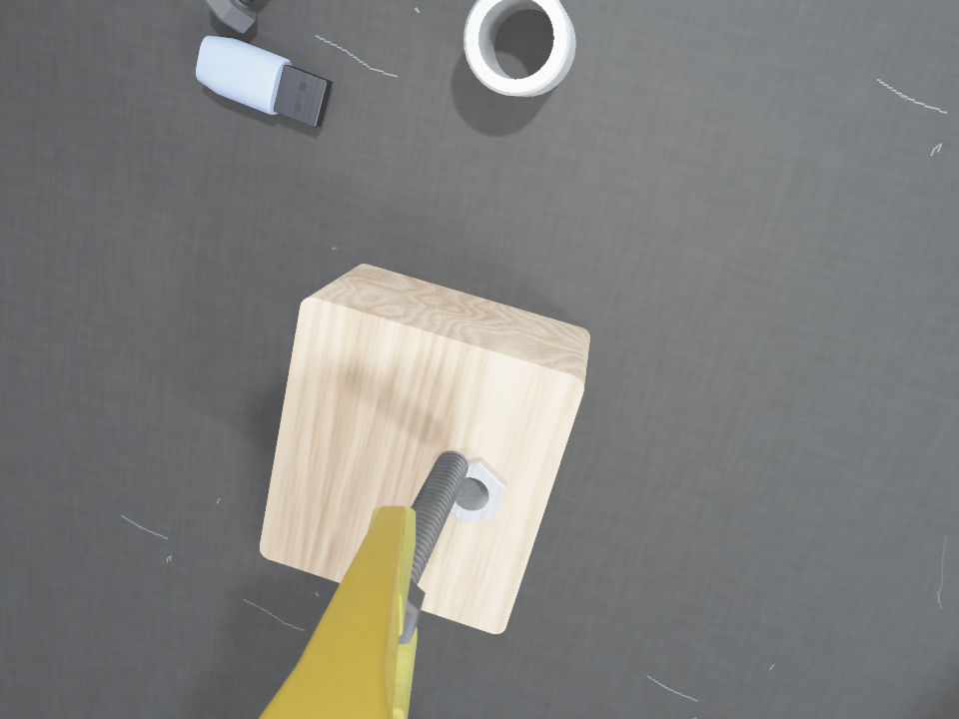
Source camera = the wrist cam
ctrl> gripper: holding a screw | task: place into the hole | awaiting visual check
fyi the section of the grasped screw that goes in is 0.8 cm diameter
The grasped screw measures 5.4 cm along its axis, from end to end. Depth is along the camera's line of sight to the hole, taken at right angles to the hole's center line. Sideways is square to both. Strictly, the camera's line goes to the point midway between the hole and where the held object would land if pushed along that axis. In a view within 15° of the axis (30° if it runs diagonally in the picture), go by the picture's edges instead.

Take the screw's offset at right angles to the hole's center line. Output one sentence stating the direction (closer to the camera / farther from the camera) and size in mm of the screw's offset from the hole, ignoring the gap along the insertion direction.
The screw is 7.2 mm closer to the camera.

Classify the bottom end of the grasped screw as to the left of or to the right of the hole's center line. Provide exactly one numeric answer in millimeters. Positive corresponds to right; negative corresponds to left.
-6.5

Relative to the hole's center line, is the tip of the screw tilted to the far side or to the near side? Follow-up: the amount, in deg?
1.2 degrees to the near side

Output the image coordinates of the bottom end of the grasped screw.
x=452, y=464

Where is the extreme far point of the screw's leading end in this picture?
x=447, y=477

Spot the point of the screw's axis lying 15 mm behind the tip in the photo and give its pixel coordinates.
x=436, y=497

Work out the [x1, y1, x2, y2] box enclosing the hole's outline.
[452, 477, 488, 510]

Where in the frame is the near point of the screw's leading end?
x=458, y=451

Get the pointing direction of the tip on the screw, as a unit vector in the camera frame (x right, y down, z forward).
[0.19, -0.33, 0.92]

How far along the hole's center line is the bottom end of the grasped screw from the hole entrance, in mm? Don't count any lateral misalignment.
2.9 mm

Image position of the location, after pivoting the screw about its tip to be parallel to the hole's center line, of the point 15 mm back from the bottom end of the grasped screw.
x=438, y=496

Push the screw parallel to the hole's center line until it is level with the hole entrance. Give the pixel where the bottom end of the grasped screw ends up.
x=455, y=459
